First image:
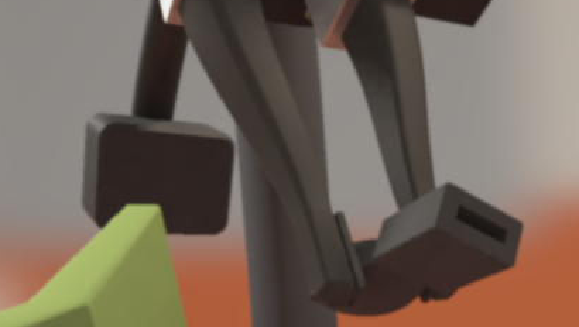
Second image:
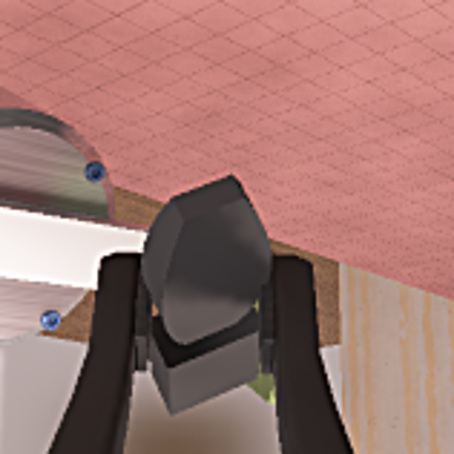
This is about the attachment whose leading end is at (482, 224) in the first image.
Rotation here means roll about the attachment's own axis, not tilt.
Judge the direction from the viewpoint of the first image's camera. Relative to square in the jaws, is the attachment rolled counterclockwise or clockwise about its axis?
Clockwise
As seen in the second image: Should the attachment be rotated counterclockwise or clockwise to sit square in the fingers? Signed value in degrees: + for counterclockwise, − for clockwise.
-26
